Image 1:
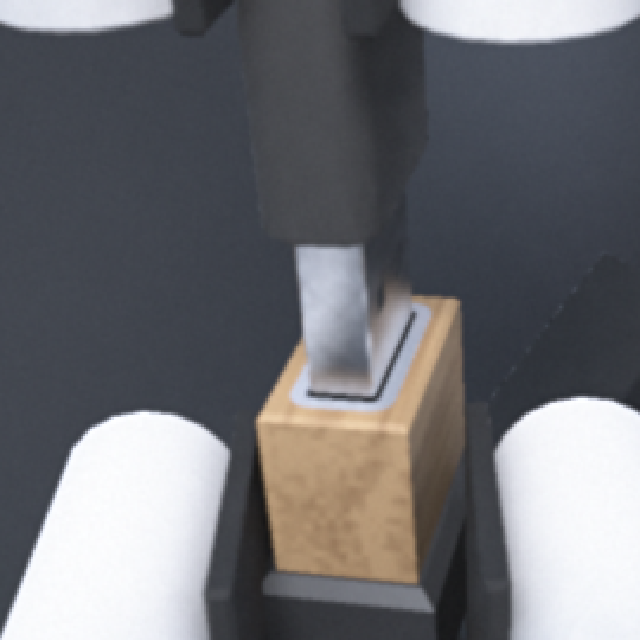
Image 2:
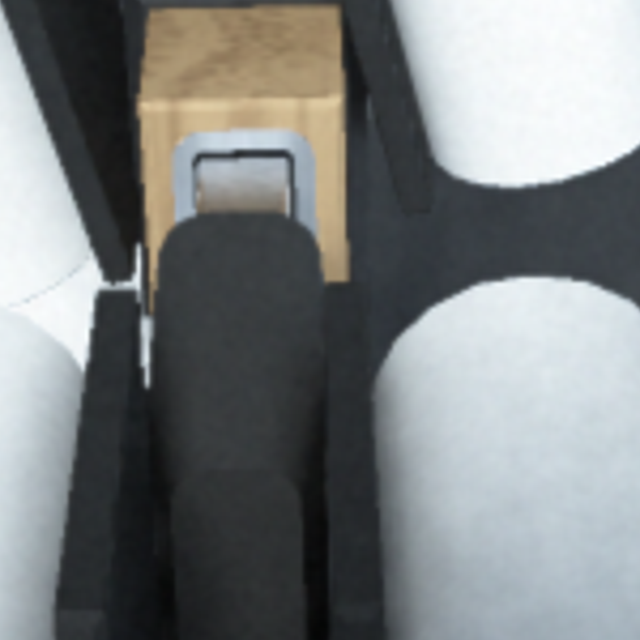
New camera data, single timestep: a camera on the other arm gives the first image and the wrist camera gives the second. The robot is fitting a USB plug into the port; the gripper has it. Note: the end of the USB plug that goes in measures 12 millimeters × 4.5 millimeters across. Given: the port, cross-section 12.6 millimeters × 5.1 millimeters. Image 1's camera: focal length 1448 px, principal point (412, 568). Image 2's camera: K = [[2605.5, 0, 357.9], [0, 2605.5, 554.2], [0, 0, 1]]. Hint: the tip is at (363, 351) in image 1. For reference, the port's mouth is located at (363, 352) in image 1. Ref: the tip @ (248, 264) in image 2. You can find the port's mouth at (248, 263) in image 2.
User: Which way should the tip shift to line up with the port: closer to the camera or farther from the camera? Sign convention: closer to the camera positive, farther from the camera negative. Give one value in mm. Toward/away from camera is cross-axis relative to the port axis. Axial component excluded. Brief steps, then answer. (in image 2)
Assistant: Image 2: tip at (248, 264), port at (248, 263)
Image 1: tip at (363, 351), port at (363, 352)
Let g be the gap along the axis, d the offset away from image 2's camera, and s the offset to the right in image 2
s ≈ 0.0 mm
In image 2 it looks 0.1 mm out along the axis: 0.44 g + 0.9 d = 0.1
In image 1 it looks 0.1 mm out along the axis: 0.86 g + 0.47 d + 0.17 s = 0.1
Solving: g = 0.1 mm, d = 0.1 mm
Answer: 0.1
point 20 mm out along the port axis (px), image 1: (340, 67)
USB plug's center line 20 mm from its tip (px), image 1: (339, 65)
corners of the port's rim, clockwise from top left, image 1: (350, 306), (418, 311), (378, 404), (303, 398)
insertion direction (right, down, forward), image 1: [0.05, 0.78, 0.63]
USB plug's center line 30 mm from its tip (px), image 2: (240, 583)
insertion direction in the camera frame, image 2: [-0.03, -0.54, 0.84]
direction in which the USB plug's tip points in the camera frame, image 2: [-0.03, -0.54, 0.84]
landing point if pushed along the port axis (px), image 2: (248, 263)
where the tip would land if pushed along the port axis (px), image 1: (363, 352)
